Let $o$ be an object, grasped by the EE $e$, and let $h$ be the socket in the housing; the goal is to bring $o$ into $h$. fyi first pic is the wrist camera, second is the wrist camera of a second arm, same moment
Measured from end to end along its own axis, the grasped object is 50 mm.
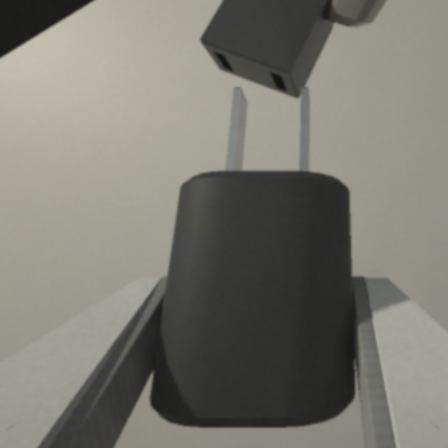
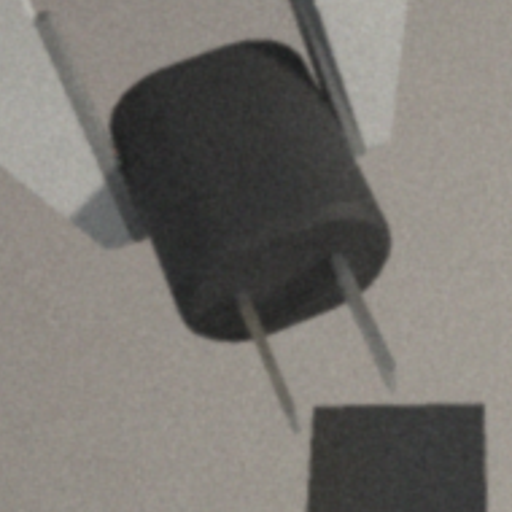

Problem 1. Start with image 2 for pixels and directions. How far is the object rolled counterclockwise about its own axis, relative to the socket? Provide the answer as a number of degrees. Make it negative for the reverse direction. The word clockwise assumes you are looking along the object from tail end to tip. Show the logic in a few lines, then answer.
Across its tip, its midline runs from (289, 426) to (399, 379)
Matched to the socket, that would run from (288, 424) to (399, 380)
So it's rolled about 3° clockwise
So: -3
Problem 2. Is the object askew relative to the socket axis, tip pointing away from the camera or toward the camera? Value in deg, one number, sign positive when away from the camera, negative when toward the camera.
2
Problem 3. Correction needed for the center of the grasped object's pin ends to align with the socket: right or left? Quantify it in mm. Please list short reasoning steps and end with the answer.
Tip at (344, 402), socket at (401, 427)
Gap along the axis ≈ 3.0 mm
Pushed straight in, it lands at (343, 424)
Its miss has a component of 57.6 px left
Scale that way ≈ 8.47 px/mm
Offset = 57.6 / 8.47 = 6.8 mm
So: right, 6.8 mm
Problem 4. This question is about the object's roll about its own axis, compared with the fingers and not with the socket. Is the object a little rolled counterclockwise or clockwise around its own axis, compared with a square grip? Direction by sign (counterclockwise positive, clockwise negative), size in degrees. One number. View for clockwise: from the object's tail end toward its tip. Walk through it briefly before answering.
Across its tip, its midline runs from (289, 426) to (399, 379)
Square in the fingers, that would run from (289, 426) to (399, 379)
So it's rolled about 0°
So: 0
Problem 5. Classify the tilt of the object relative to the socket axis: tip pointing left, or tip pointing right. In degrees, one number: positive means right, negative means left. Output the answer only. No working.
24
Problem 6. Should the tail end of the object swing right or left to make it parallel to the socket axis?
right
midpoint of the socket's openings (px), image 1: (251, 71)
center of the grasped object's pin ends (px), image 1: (273, 94)
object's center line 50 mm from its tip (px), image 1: (257, 397)
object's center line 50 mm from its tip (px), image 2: (211, 107)
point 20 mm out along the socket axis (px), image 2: (403, 289)
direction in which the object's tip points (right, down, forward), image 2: [0.42, 0.79, -0.46]
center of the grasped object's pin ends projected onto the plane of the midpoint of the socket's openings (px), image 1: (280, 81)
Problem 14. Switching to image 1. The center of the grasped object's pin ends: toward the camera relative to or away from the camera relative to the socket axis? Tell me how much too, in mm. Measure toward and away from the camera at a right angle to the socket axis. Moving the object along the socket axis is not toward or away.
toward, 3.4 mm
